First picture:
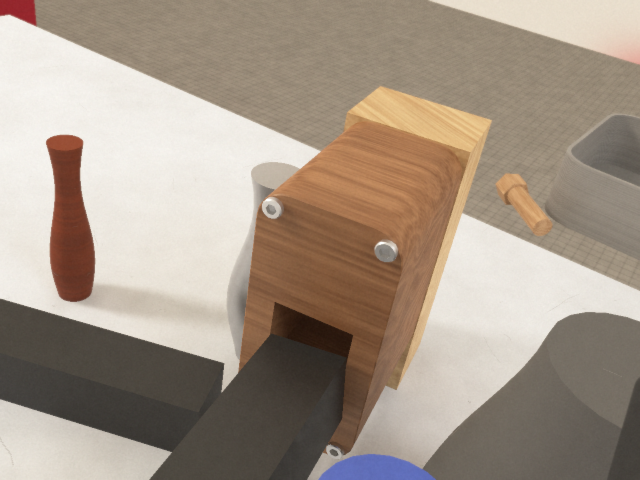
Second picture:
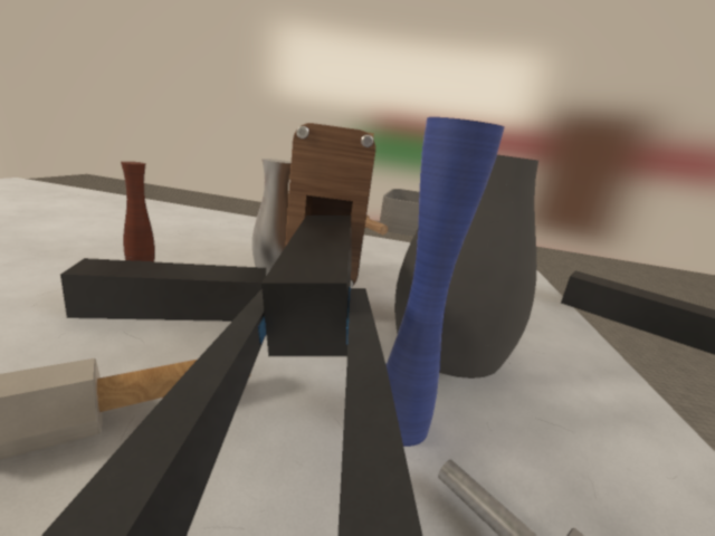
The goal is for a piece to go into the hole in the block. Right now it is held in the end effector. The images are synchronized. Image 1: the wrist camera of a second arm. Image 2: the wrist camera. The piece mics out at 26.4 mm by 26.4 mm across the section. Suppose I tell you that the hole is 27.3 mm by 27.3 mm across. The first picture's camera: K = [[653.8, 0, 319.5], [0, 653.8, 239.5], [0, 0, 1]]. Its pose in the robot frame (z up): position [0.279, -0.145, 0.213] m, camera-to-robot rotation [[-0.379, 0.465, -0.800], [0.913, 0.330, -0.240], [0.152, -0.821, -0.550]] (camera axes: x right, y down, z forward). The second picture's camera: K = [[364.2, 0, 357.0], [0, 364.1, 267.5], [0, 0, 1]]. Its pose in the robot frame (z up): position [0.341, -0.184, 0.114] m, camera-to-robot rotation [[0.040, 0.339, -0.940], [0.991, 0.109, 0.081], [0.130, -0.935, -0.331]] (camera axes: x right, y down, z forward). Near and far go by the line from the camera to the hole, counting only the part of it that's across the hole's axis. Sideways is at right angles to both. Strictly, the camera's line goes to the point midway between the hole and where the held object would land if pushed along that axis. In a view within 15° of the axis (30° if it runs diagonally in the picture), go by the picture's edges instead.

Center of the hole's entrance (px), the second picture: (327, 221)
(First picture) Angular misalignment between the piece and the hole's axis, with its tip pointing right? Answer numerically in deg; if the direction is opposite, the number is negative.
0
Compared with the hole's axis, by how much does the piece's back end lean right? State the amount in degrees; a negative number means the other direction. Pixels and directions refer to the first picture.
0
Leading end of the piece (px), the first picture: (307, 376)
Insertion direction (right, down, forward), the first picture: [0.41, -0.45, 0.79]
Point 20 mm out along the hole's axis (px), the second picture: (324, 228)
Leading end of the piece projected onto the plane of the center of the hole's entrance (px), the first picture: (309, 373)
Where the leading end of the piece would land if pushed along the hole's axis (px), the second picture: (329, 236)
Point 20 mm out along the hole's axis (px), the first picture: (278, 389)
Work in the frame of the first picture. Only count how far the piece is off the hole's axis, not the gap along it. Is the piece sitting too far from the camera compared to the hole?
Yes
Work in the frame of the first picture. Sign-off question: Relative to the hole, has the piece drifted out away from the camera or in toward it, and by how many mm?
Out away from the camera, 8 mm
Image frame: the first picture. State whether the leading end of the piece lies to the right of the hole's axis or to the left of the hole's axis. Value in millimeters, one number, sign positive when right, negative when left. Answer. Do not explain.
5
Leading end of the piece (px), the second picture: (329, 237)
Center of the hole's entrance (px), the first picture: (307, 350)
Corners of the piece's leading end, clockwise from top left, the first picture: (271, 333), (346, 357), (342, 418), (271, 393)
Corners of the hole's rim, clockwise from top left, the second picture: (306, 194), (353, 201), (347, 245), (302, 240)
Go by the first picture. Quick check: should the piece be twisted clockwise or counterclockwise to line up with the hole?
clockwise
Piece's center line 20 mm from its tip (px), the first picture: (278, 417)
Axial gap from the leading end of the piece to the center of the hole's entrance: 2 mm
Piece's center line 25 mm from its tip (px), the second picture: (326, 249)
